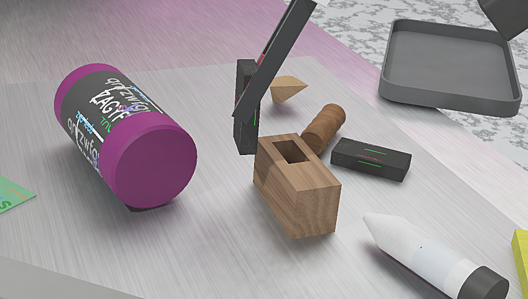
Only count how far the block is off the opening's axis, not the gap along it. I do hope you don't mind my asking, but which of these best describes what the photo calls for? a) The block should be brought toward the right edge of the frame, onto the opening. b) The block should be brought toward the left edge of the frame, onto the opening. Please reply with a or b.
a
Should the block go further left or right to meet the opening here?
right
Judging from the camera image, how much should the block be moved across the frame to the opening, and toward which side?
31 mm toward the right
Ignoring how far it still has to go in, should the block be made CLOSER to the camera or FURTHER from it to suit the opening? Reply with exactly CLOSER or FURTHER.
FURTHER
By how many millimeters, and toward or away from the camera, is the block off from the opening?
7 mm toward the camera.
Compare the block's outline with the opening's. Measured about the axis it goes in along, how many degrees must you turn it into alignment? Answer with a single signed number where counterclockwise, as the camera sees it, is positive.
+9.4 degrees
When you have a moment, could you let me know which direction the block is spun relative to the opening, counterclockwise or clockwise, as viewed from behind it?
Clockwise
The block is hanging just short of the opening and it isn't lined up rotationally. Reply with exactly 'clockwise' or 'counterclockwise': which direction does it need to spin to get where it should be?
counterclockwise
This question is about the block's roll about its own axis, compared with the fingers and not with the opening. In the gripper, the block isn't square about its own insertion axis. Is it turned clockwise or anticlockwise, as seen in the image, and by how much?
anticlockwise, 19.5°
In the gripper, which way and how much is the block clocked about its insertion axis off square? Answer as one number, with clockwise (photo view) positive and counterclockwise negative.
-19.5°
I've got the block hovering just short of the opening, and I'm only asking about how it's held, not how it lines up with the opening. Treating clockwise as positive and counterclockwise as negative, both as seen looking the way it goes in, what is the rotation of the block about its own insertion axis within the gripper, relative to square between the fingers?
-19.5°
